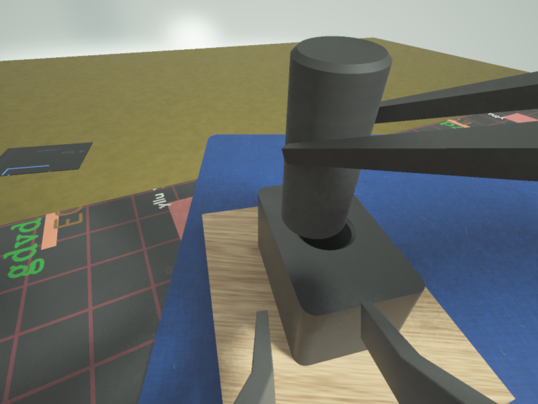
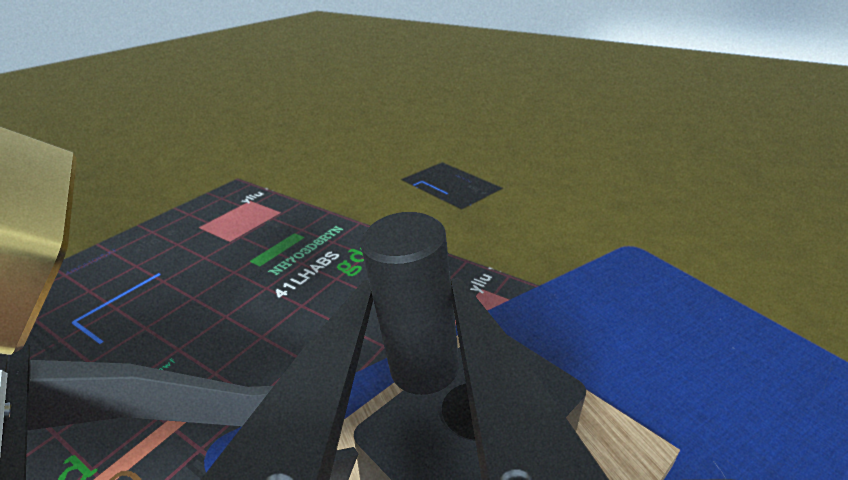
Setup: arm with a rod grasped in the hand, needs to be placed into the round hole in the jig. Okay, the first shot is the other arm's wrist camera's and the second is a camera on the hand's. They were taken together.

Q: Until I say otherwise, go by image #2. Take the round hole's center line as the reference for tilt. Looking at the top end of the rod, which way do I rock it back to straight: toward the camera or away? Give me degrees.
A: Away from the camera, 3°
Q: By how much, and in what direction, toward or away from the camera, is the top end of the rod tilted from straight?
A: 3° toward the camera
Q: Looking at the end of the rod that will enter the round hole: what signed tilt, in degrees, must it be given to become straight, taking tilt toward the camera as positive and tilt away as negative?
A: 3°
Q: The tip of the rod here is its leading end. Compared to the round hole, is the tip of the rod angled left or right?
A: Right.
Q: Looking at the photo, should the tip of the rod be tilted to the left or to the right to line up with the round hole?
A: To the left.
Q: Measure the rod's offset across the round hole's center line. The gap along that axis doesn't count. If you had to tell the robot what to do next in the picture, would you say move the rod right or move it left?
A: I'd say move it right.
